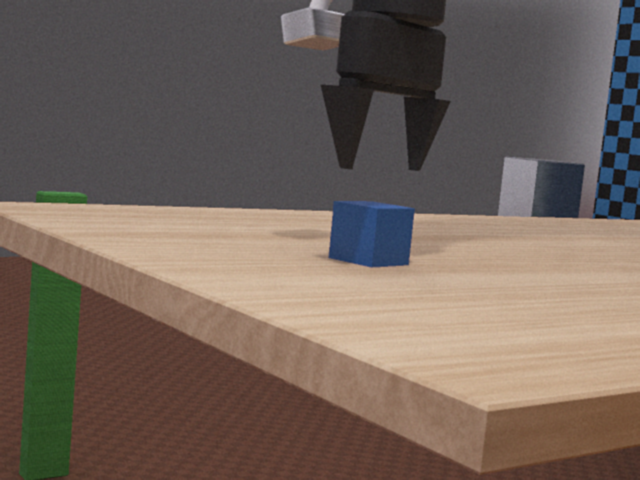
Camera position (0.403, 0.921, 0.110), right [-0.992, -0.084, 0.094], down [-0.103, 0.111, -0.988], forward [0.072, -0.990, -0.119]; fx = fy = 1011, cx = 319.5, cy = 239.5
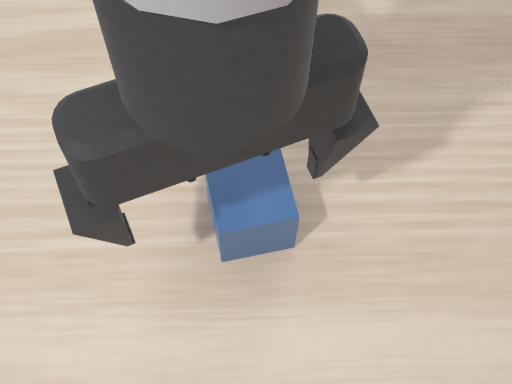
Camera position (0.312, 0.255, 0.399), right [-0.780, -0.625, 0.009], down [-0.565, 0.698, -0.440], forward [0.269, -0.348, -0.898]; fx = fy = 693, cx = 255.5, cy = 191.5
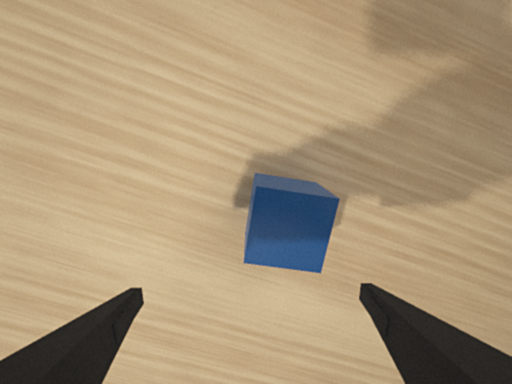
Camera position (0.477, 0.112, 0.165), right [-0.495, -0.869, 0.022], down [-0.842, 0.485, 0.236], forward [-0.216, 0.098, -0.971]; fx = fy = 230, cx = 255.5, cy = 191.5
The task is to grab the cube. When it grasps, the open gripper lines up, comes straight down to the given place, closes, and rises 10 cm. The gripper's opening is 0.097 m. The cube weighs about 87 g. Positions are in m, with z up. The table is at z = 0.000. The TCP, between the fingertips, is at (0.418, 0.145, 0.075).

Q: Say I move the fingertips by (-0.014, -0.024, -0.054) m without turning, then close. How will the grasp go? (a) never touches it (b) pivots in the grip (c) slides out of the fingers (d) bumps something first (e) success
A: e

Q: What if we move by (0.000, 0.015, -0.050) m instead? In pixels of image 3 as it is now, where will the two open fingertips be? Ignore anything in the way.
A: (159, 254) and (305, 251)

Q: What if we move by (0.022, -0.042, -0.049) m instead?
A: (214, 185) and (370, 183)
